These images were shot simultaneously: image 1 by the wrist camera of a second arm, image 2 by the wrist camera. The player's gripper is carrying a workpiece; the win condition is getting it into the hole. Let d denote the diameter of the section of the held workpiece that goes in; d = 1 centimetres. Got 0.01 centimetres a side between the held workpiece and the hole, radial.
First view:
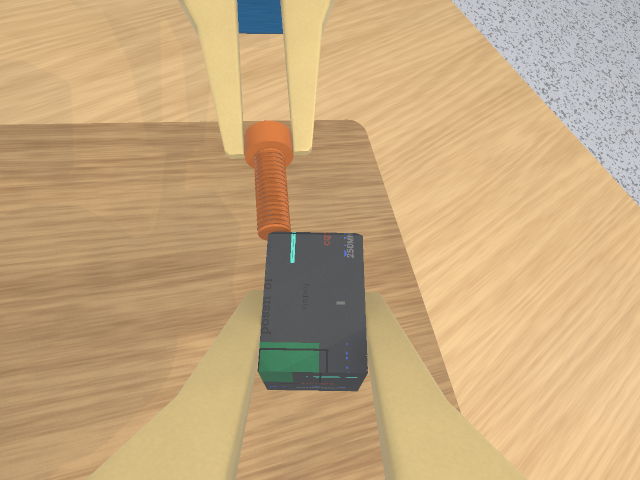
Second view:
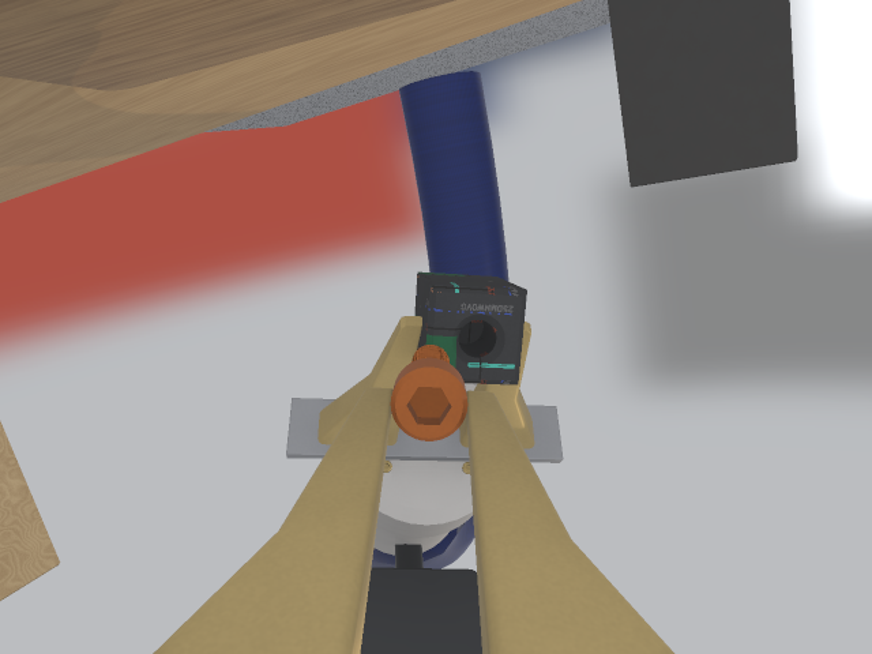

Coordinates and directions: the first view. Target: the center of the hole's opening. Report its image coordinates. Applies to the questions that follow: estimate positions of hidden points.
[317, 249]
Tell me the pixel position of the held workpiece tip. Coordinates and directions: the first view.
[274, 234]
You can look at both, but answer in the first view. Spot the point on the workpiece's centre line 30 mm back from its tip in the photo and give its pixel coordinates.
[269, 152]
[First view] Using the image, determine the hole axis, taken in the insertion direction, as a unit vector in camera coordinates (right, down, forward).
[-0.01, 0.88, -0.47]
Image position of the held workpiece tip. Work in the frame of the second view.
[430, 362]
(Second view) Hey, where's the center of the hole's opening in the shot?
[478, 340]
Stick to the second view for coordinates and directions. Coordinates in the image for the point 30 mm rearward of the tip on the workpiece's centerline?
[429, 395]
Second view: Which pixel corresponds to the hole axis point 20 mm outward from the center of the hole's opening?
[495, 357]
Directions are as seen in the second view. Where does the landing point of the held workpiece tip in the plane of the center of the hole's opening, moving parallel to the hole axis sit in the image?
[429, 360]
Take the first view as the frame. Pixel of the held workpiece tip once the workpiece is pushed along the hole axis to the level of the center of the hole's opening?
[274, 239]
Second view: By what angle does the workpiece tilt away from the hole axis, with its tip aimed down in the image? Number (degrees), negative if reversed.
0
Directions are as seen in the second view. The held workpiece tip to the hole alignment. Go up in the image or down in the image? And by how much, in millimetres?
up, 5 mm
